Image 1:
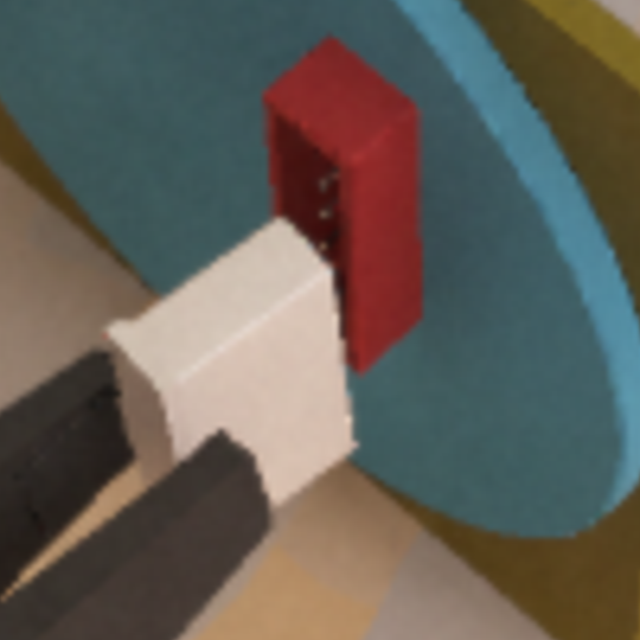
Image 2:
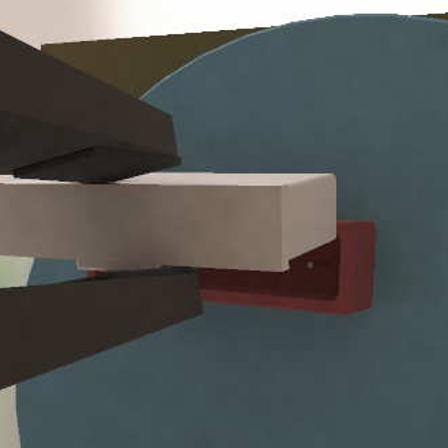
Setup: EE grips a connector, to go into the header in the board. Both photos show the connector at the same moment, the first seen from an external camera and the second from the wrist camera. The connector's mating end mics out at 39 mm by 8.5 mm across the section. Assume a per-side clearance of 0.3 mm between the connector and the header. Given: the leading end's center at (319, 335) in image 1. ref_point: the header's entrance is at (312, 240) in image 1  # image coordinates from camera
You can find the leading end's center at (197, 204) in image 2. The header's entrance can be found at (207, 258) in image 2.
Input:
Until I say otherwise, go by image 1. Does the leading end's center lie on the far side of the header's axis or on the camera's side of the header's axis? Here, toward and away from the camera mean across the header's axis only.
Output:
camera's side
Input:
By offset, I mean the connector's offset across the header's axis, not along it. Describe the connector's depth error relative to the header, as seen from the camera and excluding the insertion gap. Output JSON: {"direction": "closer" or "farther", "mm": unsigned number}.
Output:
{"direction": "closer", "mm": 1.5}
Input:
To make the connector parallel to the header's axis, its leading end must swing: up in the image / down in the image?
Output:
up
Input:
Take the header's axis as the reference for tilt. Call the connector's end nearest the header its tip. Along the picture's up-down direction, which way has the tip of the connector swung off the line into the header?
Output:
Downward
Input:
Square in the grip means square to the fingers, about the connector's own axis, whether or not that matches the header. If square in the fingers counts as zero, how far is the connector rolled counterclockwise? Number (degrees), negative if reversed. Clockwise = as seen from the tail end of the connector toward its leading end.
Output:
-12.4
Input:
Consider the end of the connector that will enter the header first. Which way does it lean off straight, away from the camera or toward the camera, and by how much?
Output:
Toward the camera, 4.7°
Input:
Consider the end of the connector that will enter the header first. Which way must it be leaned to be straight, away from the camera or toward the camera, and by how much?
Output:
Away from the camera, 4.7°
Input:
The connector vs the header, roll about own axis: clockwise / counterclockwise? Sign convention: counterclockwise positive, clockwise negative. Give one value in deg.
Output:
0.6
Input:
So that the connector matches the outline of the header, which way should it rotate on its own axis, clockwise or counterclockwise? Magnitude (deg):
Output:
clockwise, 0.6°
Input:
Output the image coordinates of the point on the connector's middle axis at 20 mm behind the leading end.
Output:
(164, 448)
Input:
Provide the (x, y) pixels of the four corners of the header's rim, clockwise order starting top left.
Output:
(273, 110), (338, 165), (348, 360), (288, 309)
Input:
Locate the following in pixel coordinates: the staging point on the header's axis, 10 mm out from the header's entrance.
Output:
(243, 301)
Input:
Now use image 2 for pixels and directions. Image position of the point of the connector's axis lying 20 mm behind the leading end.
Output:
(121, 222)
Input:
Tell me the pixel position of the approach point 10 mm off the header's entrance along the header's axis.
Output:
(173, 260)
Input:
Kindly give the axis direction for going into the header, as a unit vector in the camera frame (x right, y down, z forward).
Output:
[0.50, -0.02, 0.86]
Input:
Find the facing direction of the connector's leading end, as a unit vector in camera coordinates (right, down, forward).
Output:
[0.47, -0.15, 0.87]
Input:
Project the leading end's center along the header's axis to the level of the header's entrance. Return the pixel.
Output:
(220, 205)
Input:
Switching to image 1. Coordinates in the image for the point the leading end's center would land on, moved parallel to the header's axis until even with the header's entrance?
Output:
(366, 294)
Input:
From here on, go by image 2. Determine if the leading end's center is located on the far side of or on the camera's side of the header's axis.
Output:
camera's side
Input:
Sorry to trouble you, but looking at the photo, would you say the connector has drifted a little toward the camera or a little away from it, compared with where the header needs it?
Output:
toward
